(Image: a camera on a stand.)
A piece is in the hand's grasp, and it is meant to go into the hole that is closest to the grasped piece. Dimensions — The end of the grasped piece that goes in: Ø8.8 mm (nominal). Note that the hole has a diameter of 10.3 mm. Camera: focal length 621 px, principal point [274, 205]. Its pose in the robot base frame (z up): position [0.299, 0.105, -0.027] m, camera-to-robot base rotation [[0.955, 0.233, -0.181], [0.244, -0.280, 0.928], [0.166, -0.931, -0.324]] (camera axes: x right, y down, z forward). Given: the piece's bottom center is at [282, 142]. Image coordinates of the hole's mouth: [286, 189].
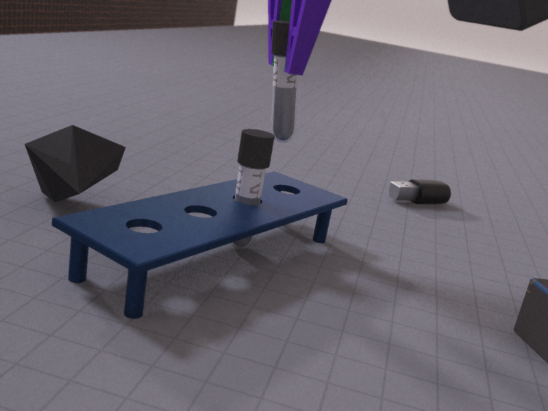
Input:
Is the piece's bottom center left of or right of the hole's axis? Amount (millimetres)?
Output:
Left, 4.6 mm

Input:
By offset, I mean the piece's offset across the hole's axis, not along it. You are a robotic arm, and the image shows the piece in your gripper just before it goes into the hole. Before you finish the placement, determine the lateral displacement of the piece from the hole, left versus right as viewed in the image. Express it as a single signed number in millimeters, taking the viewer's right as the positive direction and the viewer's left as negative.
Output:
-4.6 mm

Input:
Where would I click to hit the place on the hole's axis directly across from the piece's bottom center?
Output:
[295, 143]

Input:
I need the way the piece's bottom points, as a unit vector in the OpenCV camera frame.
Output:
[-0.05, 0.93, 0.36]

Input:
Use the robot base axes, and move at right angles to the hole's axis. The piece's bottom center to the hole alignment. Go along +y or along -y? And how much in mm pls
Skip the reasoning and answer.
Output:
+y, 2.5 mm

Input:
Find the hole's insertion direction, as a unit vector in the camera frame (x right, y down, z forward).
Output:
[-0.17, 0.93, 0.32]

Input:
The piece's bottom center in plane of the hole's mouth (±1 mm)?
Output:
No

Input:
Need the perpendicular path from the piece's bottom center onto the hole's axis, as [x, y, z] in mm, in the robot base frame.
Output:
[4.2, 2.5, 0.0]

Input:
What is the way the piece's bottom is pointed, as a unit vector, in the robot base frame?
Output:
[0.11, 0.06, -0.99]

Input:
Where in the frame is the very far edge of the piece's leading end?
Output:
[283, 140]

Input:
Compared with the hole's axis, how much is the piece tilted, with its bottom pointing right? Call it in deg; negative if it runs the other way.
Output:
7

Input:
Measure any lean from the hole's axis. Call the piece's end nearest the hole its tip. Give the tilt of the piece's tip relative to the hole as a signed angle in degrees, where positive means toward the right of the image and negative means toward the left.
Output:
+7°

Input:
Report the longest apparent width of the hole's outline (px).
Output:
28 px

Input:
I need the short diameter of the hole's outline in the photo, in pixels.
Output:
8 px

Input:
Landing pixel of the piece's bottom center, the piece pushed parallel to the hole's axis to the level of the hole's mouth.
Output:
[274, 188]

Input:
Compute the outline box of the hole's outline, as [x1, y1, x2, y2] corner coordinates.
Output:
[273, 184, 300, 194]

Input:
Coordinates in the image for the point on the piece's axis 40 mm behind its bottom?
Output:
[288, 26]

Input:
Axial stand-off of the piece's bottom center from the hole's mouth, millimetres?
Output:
17.8 mm

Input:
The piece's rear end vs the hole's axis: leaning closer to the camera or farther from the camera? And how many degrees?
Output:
Closer, 2°

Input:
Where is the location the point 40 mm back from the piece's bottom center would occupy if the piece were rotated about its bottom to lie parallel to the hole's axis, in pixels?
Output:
[302, 28]
